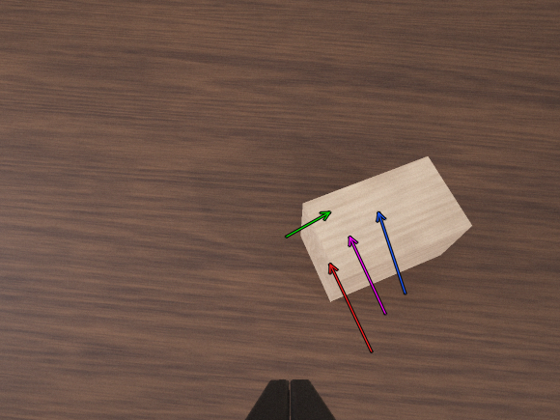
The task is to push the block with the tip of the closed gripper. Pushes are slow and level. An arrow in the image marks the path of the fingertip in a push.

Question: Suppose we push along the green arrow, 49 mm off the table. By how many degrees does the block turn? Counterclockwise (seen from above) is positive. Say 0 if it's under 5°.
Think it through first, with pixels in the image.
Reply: The push goes from [286, 236] to [329, 212].
In the image, it goes mostly right.
The center of mass is at [377, 231]. Projected to the push's height, it's at [382, 221].
The push's line passes above the center of mass.
Pushing right, above the center of mass, turns it clockwise.
Answer: -9
